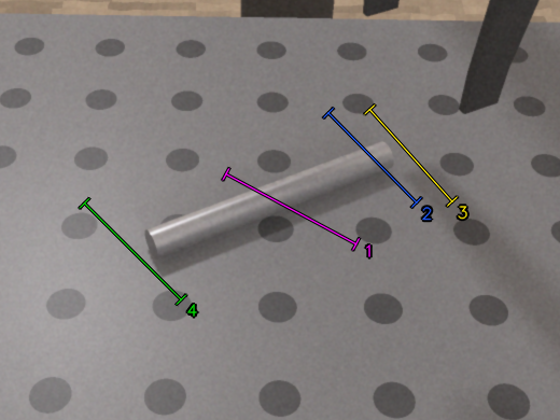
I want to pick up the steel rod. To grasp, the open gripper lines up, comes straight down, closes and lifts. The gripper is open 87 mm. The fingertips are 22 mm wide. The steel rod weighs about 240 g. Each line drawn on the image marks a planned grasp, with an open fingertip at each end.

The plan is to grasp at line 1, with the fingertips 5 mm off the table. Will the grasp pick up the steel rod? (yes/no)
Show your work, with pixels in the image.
Open fingertips: [226, 174] and [356, 244]
Way in: clear.
The fingers overlap it by 11 mm from their tips.
Width at the pads: 25 mm
Once gripped, the pads press on it head-on.
Weight: about 240 g
Center of mass: [274, 197], 1 mm horizontally from the middle of where it's gripped
The pads can hold that.
Answer: yes
